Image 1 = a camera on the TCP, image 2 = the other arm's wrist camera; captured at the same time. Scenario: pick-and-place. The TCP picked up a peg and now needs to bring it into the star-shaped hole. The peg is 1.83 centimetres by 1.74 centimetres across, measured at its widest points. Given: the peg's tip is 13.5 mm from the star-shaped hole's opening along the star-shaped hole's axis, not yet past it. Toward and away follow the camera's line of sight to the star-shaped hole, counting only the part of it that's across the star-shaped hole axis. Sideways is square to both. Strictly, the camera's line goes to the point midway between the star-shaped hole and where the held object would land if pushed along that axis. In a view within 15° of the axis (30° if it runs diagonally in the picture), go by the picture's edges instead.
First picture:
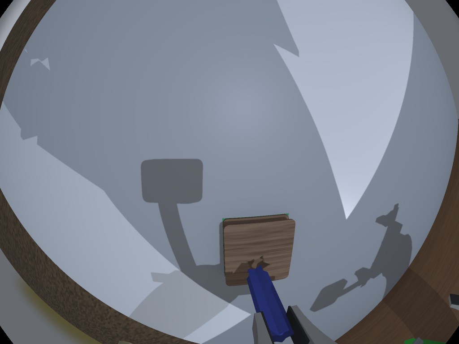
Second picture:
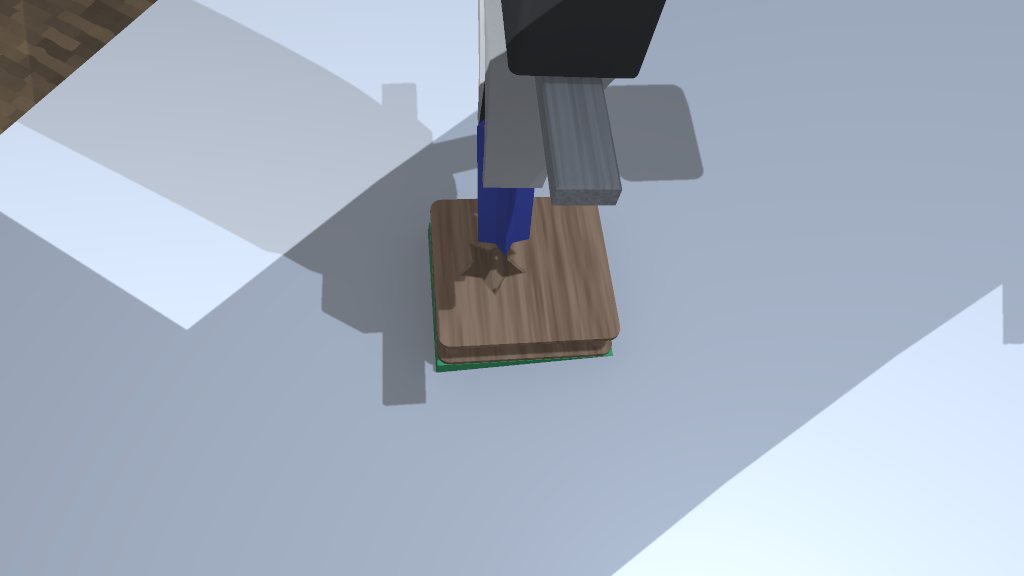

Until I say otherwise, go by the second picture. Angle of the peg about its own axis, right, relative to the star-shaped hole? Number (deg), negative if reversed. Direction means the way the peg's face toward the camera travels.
-1
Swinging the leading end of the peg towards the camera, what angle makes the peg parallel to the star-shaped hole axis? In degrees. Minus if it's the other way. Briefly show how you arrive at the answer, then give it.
If it were straight, the peg would be seen about 33° from end-on
It's seen about 32° from end-on
Its tail end leans 33 - 32 = 1° towards the camera, so its leading end points away from the camera
Answer: +1
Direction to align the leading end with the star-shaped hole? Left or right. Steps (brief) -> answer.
Leading end at [503, 233], star-shaped hole at [491, 264]
Gap along the axis ≈ 13.5 mm
Pushed straight in, it lands at [499, 252]
Its miss has a component of 6.3 px right
Scale that way ≈ 2.7 px/mm
Offset = 6.3 / 2.7 = 2.3 mm
Answer: left
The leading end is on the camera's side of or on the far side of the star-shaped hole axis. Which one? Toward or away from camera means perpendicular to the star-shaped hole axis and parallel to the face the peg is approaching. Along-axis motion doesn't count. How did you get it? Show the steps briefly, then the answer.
The second picture: leading end at [503, 233], star-shaped hole at [491, 264]
The first picture: leading end at [256, 273], star-shaped hole at [257, 266]
Let g be the gap along the axis, d the offset away from the second picture's camera, and s the offset to the right in the second picture
s ≈ 2.3 mm
In the second picture it looks 11.5 mm out along the axis: 0.51 g + 0.86 d - 0.01 s = 11.5
In the first picture it looks 4.8 mm out along the axis: 0.63 g - 0.42 d - 0.65 s = 4.8
Solving: g = 13.6 mm, d = 5.4 mm
Answer: far side
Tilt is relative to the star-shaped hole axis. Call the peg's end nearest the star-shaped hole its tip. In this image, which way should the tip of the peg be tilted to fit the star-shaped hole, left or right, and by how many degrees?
Left, 4 degrees
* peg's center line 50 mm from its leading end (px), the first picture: [274, 321]
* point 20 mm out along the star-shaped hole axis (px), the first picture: [263, 280]
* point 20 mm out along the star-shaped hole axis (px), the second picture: [496, 235]
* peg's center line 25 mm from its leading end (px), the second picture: [504, 193]
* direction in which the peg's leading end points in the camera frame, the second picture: [-0.03, 0.46, 0.89]
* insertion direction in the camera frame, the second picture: [-0.10, 0.47, 0.87]
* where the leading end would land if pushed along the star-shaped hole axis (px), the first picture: [252, 264]
